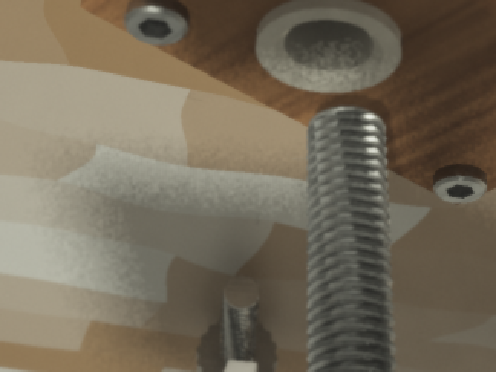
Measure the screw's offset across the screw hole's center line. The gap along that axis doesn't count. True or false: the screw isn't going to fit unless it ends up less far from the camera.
True

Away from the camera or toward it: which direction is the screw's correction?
Toward the camera.

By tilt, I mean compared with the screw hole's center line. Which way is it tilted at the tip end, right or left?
left

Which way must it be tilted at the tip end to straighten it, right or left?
right

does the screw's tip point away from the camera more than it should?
yes

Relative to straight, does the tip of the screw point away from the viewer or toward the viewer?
away

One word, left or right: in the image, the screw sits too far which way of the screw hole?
right

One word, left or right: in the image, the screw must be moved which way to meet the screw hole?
left
